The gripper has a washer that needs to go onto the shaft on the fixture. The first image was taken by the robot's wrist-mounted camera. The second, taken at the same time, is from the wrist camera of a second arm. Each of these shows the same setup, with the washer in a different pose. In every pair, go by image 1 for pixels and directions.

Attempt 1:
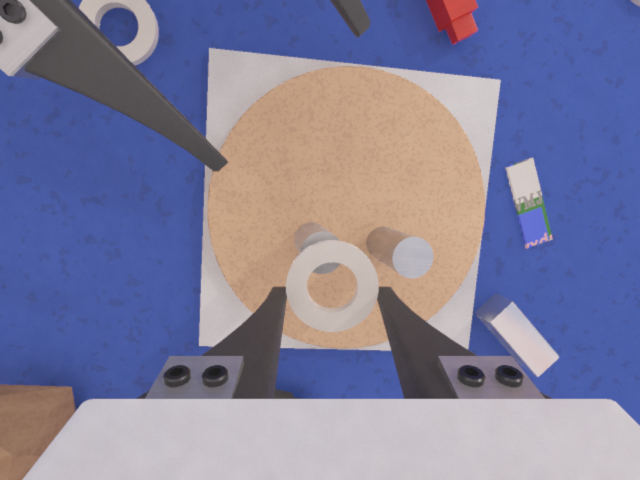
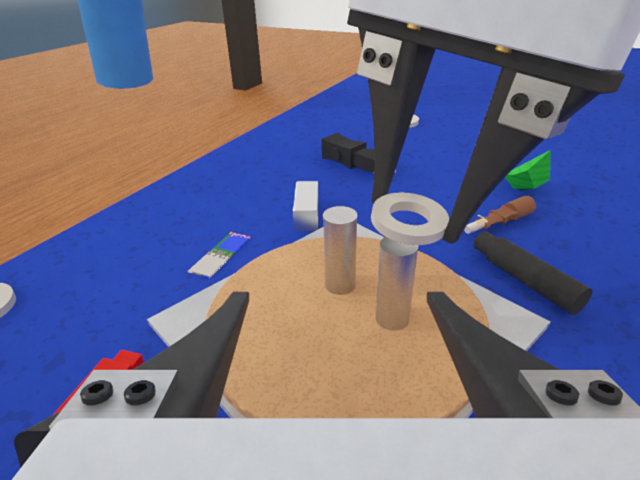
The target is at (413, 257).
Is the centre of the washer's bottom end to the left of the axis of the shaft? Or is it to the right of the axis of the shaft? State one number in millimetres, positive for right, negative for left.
-32
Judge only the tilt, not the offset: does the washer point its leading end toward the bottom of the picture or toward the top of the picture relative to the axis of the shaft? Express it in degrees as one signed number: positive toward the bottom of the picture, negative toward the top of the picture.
-1
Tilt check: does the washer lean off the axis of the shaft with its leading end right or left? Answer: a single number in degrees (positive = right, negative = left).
+6

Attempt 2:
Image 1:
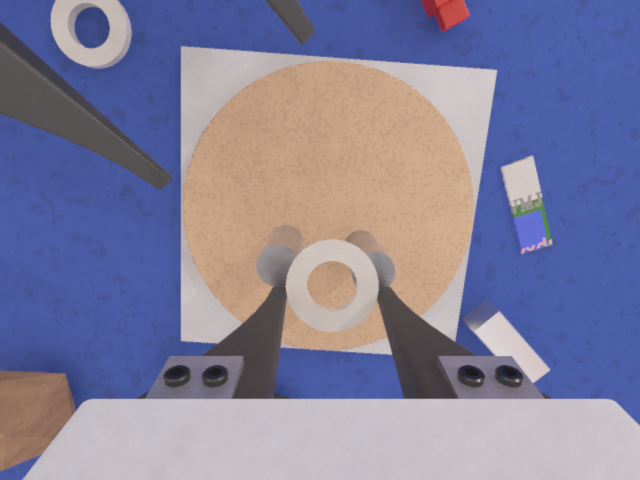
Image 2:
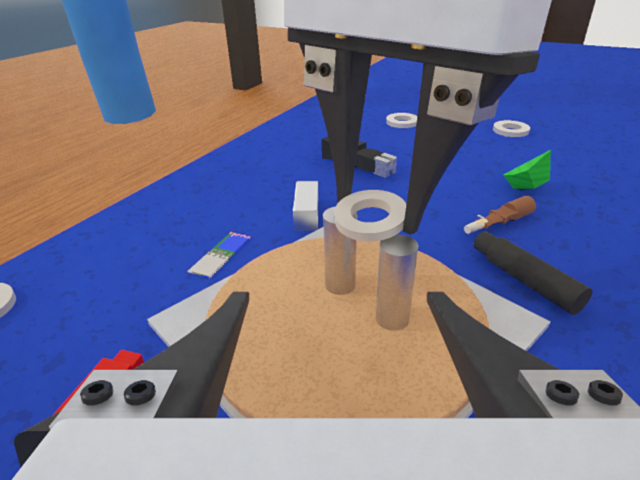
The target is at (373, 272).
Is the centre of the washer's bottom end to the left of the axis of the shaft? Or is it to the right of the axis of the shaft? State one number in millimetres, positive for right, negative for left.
-16
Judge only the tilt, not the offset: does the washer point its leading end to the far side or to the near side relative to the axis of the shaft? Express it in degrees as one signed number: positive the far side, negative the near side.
+7
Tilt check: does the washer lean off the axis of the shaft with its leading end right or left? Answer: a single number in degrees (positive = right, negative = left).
-2

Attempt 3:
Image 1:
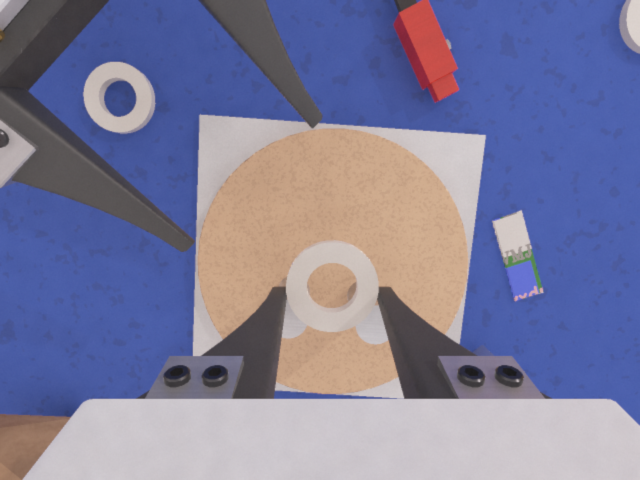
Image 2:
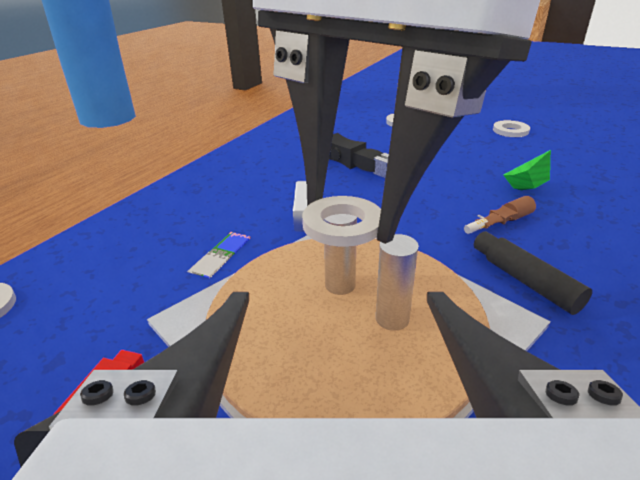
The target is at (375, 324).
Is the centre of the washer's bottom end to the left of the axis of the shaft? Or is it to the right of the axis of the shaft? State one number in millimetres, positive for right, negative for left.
-11
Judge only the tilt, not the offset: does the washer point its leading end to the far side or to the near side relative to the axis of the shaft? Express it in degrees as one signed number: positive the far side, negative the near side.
-1

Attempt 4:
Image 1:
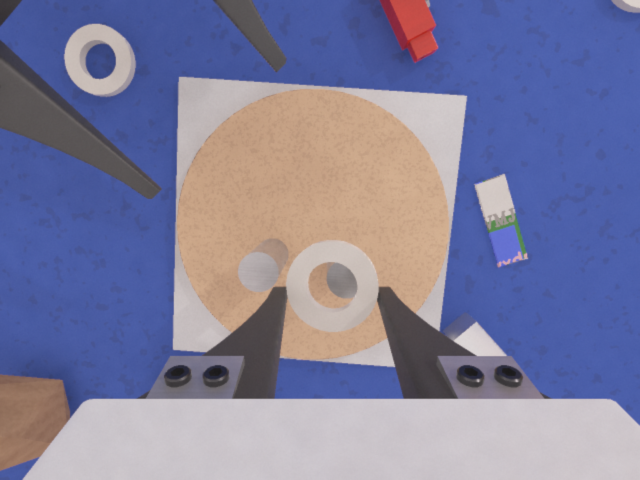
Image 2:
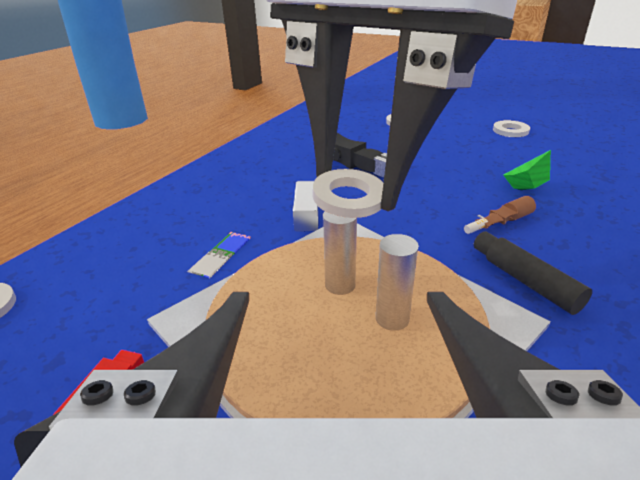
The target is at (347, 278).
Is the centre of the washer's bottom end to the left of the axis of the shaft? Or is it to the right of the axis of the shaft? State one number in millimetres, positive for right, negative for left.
-6
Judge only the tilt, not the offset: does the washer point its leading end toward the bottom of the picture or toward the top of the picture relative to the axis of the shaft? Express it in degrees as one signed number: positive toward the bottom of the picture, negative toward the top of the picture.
+1
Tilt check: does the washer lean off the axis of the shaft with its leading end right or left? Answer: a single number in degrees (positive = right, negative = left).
+6
